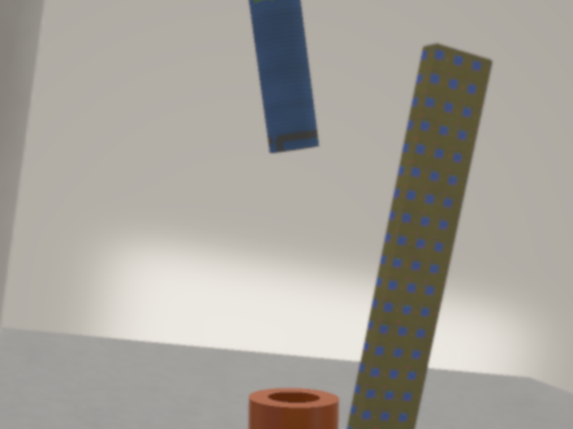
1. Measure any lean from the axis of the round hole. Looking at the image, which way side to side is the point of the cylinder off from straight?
Right
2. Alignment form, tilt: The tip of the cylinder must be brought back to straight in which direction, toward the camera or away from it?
The tip must be brought back 4.1° toward the camera.
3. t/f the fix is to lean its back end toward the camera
false
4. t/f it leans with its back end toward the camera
true
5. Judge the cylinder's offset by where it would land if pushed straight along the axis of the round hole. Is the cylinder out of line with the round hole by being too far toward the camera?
Yes
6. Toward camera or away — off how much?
2 mm toward the camera.
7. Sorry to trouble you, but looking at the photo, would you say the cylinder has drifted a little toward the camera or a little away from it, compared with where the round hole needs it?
toward
